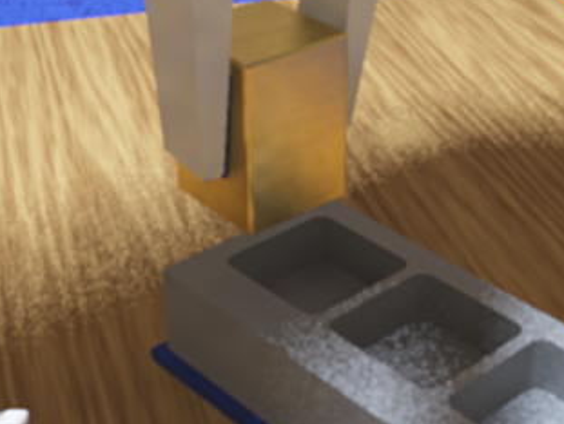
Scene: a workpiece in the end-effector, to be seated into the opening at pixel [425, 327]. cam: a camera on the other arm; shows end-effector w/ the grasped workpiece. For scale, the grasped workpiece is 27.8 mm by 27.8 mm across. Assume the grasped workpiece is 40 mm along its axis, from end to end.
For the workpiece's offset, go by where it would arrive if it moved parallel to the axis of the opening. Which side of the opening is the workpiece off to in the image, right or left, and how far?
Left, 36.6 mm

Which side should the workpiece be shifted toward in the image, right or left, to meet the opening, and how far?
Right, 36.6 mm

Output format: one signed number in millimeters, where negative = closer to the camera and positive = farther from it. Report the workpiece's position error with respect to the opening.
24.8

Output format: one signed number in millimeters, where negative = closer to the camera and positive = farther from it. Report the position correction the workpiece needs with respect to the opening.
-24.8

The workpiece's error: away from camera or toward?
Away from the camera.
